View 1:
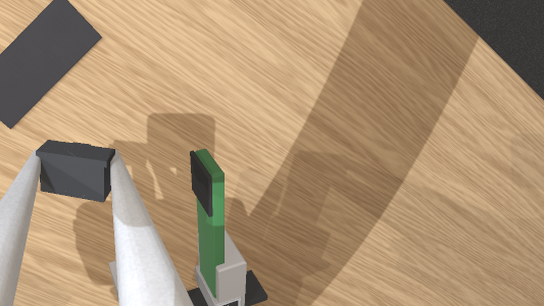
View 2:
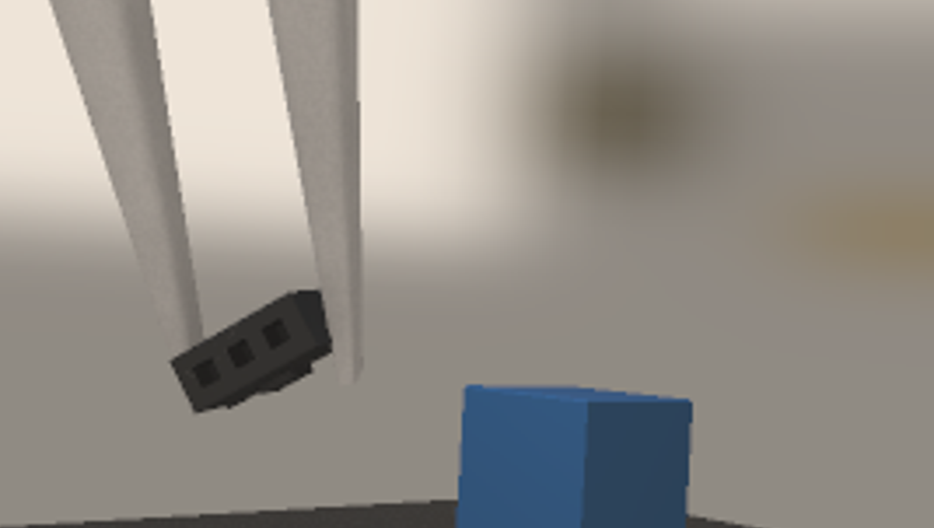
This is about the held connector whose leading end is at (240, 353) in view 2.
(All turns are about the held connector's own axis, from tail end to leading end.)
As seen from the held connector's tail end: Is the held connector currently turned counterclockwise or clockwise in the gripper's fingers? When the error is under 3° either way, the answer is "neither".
Clockwise
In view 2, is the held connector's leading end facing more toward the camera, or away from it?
Toward
